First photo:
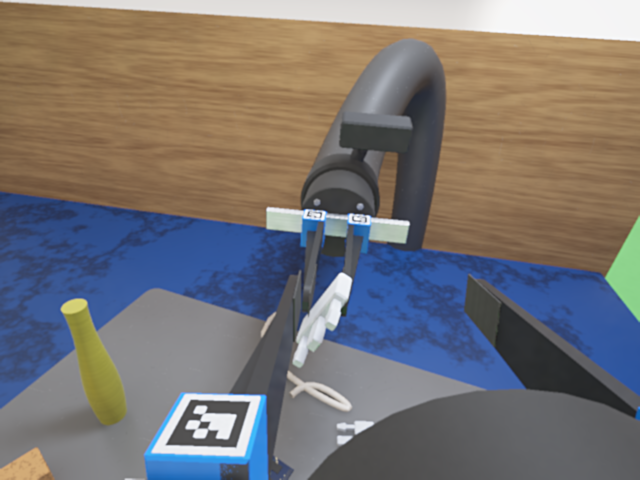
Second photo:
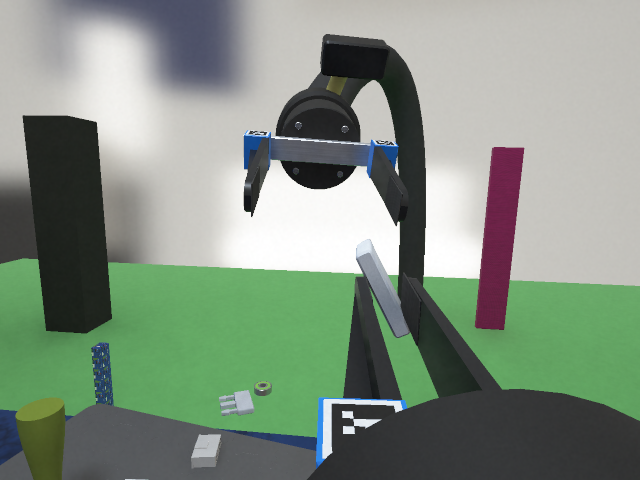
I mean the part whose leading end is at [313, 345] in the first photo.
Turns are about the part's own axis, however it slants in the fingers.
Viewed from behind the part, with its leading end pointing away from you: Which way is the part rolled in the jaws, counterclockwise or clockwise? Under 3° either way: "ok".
counterclockwise

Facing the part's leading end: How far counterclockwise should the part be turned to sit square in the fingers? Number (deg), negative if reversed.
28

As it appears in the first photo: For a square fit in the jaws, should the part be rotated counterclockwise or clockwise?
counterclockwise
